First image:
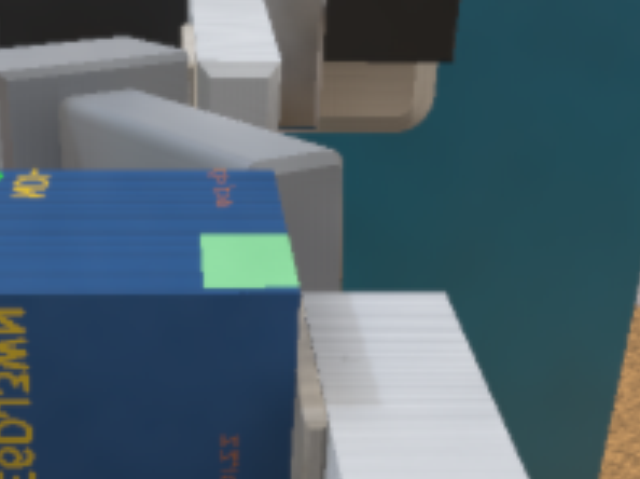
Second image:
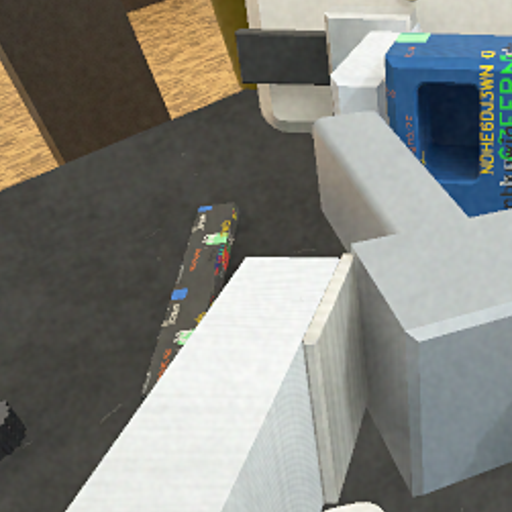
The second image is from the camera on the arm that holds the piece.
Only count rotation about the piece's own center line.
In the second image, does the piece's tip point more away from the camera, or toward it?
away

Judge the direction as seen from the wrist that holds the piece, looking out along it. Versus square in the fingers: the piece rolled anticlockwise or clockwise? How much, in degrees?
2° clockwise

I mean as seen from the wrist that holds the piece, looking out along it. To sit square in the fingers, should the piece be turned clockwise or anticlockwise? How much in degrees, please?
2° anticlockwise

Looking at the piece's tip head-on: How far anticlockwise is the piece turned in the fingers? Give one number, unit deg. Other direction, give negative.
2
